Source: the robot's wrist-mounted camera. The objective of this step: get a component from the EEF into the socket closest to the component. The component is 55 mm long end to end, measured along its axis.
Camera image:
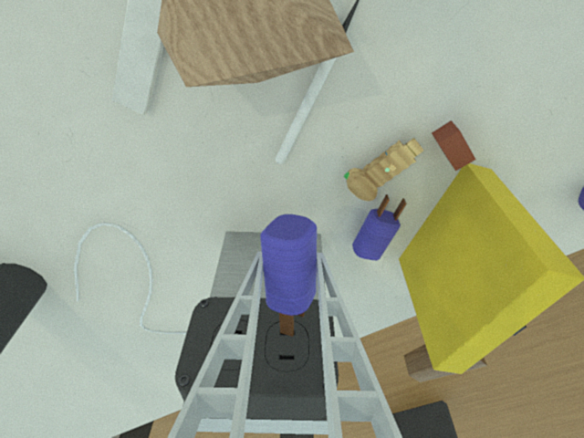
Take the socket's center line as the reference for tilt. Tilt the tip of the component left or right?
Left
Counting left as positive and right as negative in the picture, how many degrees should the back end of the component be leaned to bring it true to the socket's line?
-3°
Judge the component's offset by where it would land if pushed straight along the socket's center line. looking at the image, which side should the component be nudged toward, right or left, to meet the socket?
left
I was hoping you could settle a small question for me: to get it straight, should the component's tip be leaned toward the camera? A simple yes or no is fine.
No
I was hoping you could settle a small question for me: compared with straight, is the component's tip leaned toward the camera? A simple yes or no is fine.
Yes
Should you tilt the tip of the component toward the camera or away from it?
away
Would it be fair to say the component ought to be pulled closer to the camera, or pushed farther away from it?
pulled
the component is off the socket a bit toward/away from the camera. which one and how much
away, 4.2 mm
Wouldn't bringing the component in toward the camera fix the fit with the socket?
Yes
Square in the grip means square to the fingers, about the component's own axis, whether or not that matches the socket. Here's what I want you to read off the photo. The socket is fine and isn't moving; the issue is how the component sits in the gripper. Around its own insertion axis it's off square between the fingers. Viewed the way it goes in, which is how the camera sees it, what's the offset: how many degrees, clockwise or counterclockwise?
23 degrees clockwise
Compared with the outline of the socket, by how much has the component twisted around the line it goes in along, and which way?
Clockwise, 22°.
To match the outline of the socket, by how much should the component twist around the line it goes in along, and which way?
Anticlockwise, 22°.
